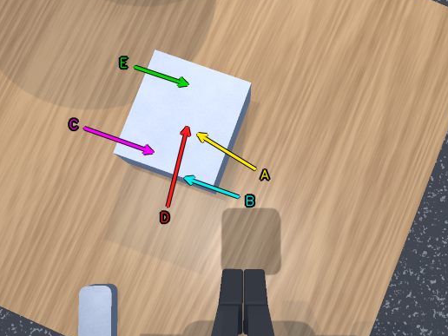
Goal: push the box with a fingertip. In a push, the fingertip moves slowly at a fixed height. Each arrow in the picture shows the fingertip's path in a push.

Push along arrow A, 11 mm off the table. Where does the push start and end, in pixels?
From (255, 169) to (198, 134)

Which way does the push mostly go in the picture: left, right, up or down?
left

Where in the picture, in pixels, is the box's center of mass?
(186, 124)

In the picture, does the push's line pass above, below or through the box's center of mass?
Through it

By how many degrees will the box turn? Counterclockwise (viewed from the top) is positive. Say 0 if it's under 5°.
0
